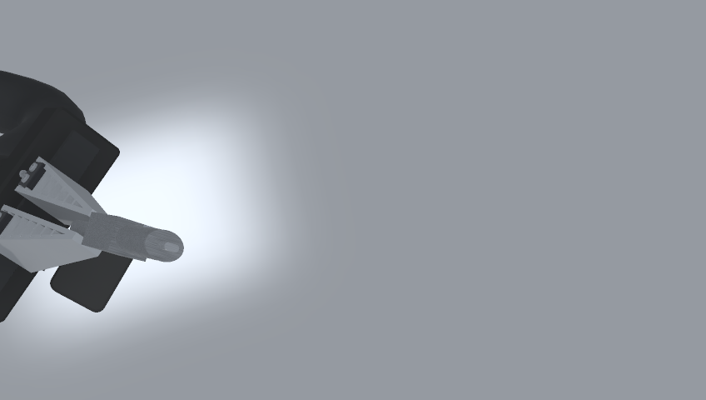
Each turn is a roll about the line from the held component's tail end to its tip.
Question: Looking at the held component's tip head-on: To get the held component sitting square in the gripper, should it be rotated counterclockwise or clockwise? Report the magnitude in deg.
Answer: 17° clockwise

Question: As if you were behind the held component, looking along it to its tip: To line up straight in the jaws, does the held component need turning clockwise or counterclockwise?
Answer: counterclockwise

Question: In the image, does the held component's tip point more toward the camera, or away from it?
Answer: toward

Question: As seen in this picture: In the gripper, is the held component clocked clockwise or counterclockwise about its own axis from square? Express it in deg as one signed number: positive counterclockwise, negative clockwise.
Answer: 17
